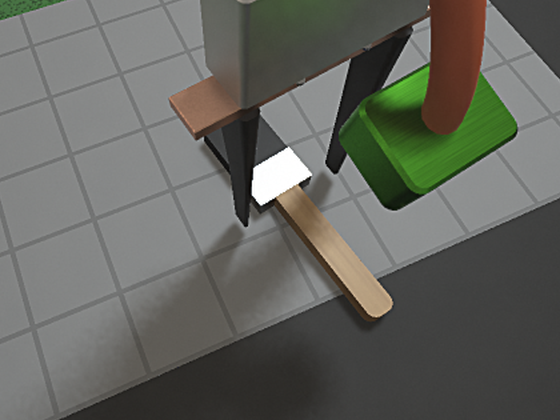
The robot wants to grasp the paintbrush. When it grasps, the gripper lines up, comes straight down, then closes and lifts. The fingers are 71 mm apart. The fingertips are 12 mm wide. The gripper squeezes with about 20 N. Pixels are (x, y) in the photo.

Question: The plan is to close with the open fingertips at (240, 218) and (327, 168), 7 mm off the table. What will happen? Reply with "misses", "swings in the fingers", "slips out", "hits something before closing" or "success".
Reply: success
